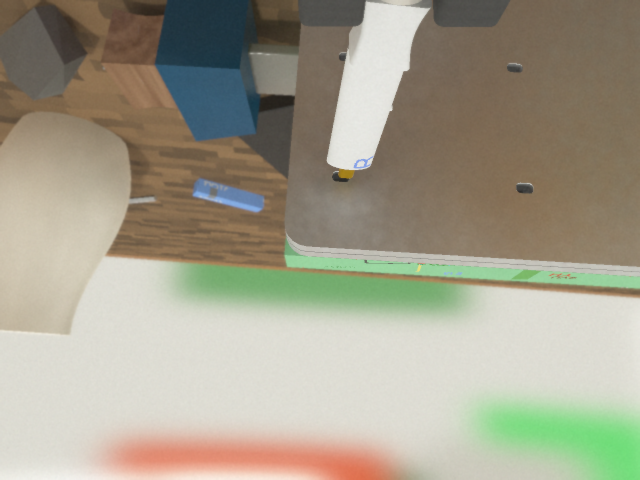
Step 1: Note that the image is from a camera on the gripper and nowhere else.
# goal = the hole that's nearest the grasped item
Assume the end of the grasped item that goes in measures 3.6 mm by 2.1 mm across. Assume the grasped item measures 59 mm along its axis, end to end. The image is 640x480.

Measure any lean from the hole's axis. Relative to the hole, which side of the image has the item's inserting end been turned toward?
Left
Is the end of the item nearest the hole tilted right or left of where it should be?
left
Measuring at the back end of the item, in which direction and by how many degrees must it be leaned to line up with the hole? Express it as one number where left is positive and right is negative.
+2°
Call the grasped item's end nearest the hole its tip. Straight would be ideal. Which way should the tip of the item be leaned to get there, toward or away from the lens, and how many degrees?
Away from the lens, 11°
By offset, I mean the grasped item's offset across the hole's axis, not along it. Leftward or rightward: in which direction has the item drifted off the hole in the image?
Rightward
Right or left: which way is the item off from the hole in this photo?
It's off to the right.
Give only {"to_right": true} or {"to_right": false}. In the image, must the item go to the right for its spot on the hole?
{"to_right": false}
